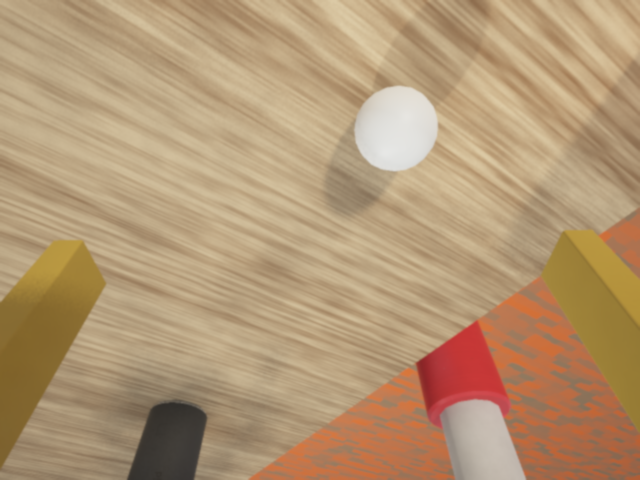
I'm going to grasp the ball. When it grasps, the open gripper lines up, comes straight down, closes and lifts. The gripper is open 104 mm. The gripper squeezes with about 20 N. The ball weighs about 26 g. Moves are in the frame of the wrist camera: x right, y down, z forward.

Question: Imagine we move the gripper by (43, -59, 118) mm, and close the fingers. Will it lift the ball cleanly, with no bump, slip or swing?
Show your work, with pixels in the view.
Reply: Open fingertips: (304, 140) and (499, 136)
Their height above the table: 26 mm
Way in: clear.
The fingers overlap it by 17 mm from their tips.
Width at the pads: 42 mm
Once gripped, the pads press on it about 10° from head-on.
Weight: about 26 g
Center of mass: (395, 129), 3 mm horizontally from the middle of where it's gripped
The pads can hold that.
Answer: Yes

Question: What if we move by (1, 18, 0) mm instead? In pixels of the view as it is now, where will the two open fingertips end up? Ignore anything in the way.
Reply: (101, 341) and (557, 332)

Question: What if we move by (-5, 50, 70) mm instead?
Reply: (183, 374) and (437, 370)

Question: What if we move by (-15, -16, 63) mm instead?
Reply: (150, 212) and (415, 207)

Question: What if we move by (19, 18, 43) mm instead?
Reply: (224, 308) and (529, 303)

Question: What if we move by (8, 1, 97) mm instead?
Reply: (229, 252) and (446, 248)

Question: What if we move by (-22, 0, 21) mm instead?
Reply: (62, 258) and (430, 251)

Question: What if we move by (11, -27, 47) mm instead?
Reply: (203, 179) and (500, 173)
